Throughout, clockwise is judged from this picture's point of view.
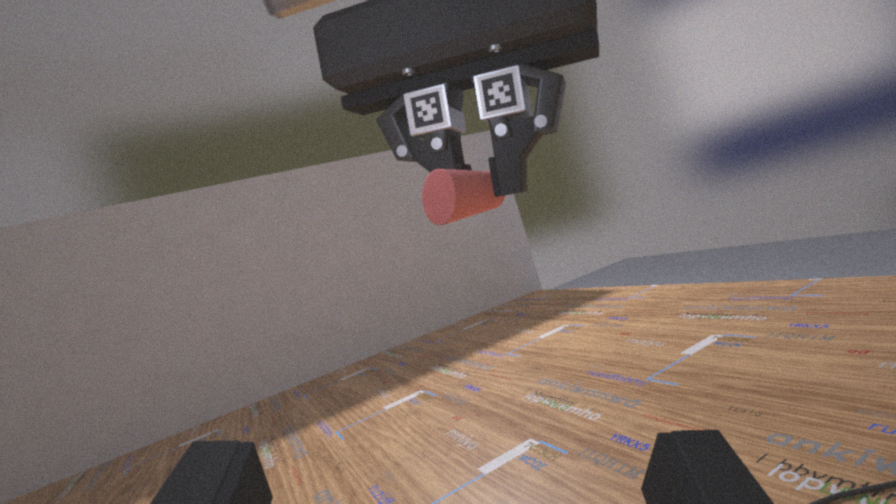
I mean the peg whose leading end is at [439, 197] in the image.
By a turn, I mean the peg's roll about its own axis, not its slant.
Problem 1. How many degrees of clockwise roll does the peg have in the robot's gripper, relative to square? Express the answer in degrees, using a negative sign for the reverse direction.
9
